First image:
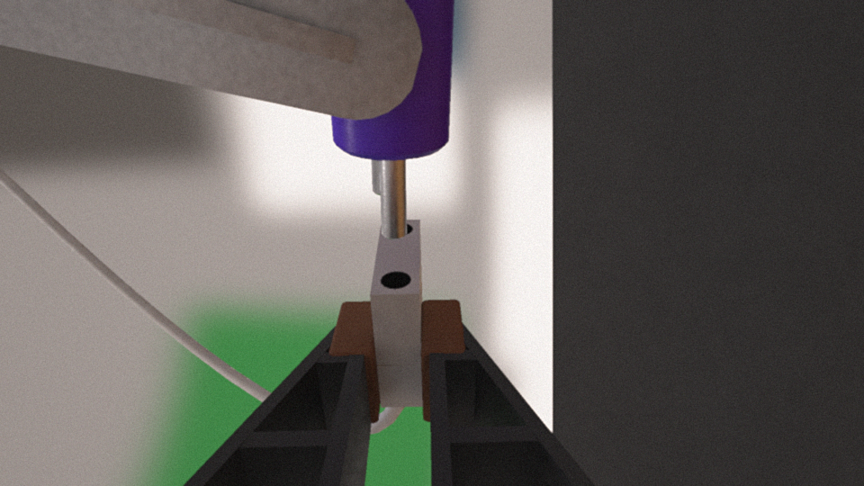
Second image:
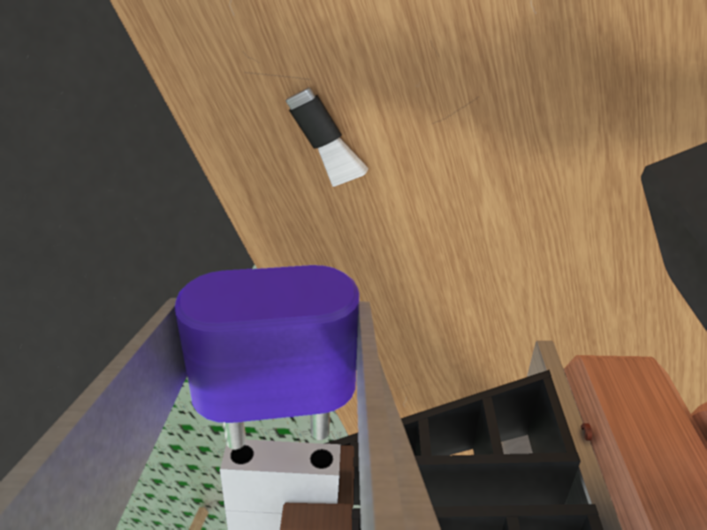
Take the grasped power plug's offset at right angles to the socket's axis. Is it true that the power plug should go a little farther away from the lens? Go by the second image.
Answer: Yes
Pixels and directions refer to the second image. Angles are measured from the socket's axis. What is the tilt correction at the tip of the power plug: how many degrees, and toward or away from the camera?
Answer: 2° away from the camera
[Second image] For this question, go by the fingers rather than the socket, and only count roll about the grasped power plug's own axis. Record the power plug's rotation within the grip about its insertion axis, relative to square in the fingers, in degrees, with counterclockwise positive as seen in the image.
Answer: +8°
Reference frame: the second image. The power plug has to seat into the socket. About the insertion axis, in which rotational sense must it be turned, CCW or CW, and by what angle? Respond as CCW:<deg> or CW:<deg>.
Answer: CW:10
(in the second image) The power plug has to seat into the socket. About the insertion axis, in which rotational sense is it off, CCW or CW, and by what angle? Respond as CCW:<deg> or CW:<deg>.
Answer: CCW:10
